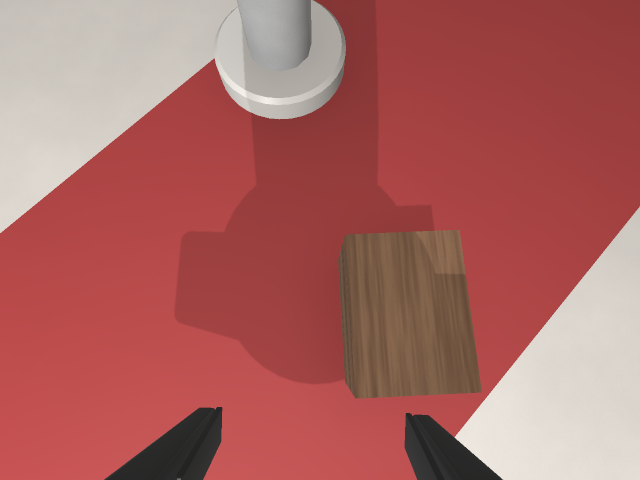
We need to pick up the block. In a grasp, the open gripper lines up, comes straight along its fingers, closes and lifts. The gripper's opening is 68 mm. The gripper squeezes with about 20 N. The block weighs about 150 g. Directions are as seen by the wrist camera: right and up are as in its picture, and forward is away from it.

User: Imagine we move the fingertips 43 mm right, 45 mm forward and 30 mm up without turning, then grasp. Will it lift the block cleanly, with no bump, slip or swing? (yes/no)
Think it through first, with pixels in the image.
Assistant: Open fingertips: (334, 318) and (473, 323)
Their height above the table: 47 mm
Way in: clear.
The fingers overlap it by 18 mm from their tips.
Width at the pads: 55 mm
Once gripped, the pads press on it about 5° from head-on.
Weight: about 150 g
Center of mass: (396, 313)
The pads can hold that.
Answer: yes
